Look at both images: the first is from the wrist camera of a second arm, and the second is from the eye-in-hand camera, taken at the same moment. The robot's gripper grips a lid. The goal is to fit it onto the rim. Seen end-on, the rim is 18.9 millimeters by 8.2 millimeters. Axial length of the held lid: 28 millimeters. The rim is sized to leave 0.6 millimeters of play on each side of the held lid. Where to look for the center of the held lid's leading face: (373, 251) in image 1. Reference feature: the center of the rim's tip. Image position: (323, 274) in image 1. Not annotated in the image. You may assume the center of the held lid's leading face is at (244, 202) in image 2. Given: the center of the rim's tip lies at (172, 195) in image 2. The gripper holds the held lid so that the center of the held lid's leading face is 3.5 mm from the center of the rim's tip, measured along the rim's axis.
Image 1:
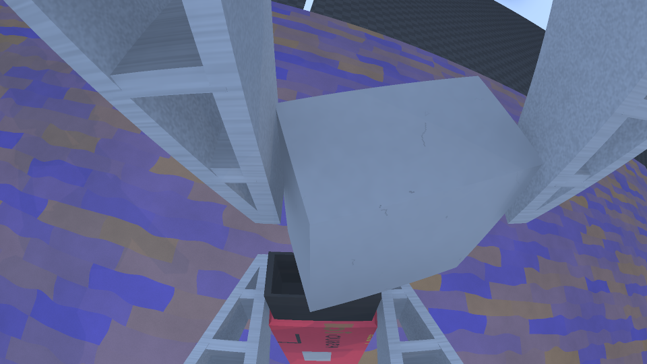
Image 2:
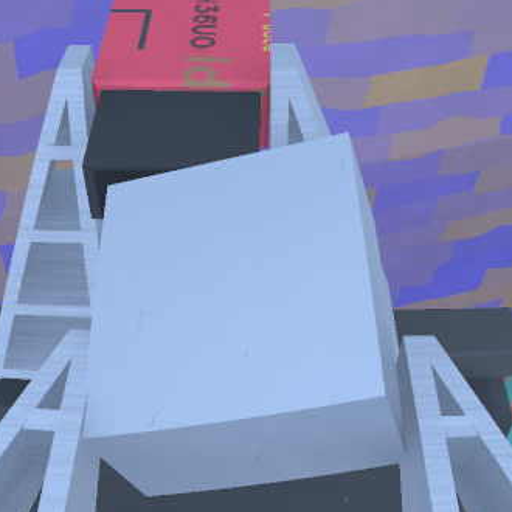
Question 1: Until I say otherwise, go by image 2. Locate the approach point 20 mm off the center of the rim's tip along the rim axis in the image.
(154, 348)

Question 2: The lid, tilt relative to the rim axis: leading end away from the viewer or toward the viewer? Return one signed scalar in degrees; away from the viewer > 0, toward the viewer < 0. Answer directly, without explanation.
-3

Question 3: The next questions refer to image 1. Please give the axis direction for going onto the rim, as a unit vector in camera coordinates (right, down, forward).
[0.00, 0.63, 0.78]

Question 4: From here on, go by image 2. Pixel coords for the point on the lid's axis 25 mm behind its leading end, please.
(250, 424)

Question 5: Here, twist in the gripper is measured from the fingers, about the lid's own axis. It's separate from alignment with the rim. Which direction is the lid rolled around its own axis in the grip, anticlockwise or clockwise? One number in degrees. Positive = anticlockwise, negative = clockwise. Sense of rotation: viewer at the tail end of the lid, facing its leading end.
17

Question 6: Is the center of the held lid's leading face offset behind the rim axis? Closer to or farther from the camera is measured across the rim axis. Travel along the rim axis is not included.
no

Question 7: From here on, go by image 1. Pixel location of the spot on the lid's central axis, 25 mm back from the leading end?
(409, 150)

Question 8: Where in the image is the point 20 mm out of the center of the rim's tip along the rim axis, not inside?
(322, 205)

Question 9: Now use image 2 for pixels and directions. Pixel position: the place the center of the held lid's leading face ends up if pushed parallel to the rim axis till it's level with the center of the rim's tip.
(245, 178)

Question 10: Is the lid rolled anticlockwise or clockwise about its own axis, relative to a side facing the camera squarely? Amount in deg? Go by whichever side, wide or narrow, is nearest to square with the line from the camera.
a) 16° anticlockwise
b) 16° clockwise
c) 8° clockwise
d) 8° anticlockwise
a

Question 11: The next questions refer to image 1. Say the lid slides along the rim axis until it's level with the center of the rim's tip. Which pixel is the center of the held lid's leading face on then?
(370, 260)

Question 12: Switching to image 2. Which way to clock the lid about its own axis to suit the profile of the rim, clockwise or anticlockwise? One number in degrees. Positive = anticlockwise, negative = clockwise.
-17

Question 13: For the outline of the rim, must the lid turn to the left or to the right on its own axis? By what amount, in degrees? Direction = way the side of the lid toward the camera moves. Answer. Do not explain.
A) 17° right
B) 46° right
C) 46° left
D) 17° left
A

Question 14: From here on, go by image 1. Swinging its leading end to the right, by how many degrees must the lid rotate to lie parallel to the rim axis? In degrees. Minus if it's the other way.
3
